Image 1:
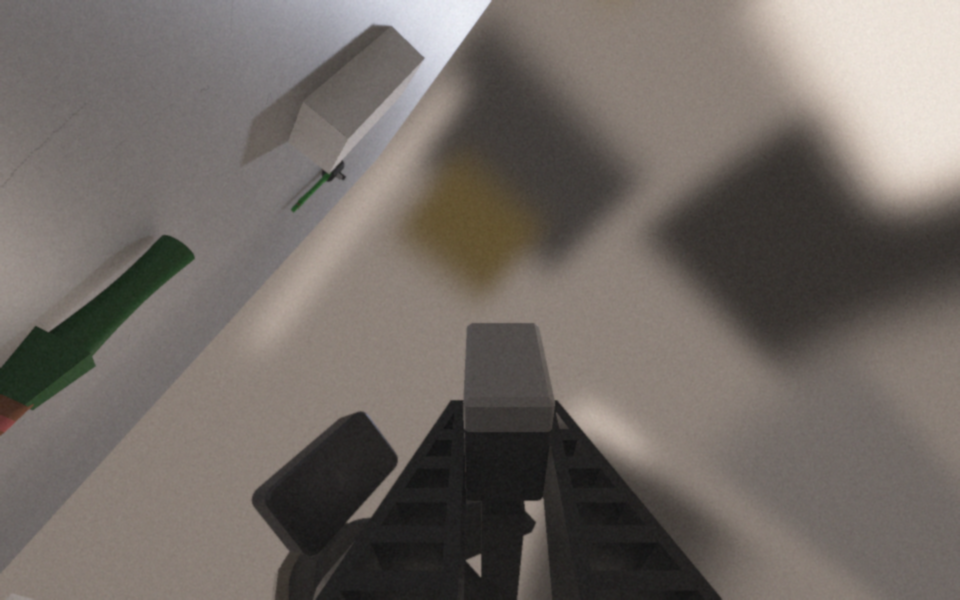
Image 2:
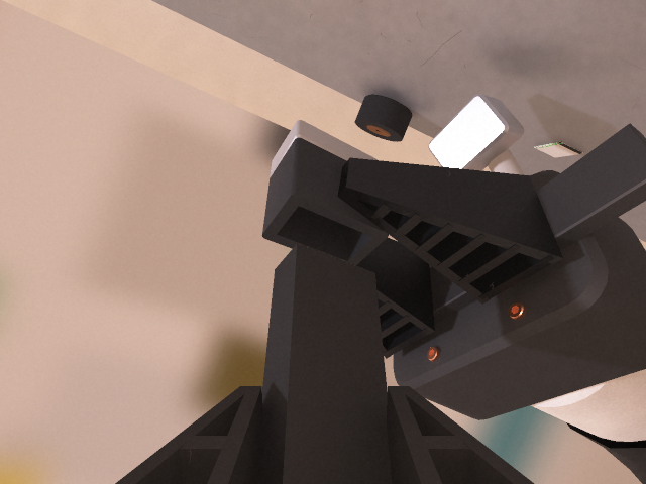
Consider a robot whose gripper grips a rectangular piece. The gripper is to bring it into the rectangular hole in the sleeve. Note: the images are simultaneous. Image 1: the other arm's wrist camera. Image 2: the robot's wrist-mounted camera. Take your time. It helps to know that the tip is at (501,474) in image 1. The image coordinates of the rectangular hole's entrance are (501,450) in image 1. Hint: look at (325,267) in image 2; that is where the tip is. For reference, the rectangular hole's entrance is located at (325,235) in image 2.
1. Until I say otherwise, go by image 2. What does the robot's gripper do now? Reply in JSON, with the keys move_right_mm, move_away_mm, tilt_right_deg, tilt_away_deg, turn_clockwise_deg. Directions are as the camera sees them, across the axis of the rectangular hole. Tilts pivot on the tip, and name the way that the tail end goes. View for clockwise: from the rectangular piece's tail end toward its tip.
{"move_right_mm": 0.1, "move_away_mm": -0.3, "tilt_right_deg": 0, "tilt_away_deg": 0, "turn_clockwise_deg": 0}
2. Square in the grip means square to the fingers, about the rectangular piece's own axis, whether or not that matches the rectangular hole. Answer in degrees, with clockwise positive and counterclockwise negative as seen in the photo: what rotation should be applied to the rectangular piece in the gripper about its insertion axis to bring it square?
-31°
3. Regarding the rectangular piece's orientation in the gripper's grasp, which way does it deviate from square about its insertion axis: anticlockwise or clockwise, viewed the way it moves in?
Clockwise
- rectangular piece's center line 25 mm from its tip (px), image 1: (499,521)
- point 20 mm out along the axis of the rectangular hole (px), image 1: (500,492)
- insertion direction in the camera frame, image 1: [0.00, -0.86, -0.52]
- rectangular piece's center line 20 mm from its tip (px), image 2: (325,335)
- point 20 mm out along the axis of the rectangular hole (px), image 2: (325,295)
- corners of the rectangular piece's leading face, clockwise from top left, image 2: (299,244), (368,270), (347,288), (281,264)
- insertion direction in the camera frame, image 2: [0.00, -0.77, 0.64]
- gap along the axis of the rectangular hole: 0.0111 m
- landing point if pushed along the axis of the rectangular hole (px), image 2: (325,236)
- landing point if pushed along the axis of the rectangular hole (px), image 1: (502,450)
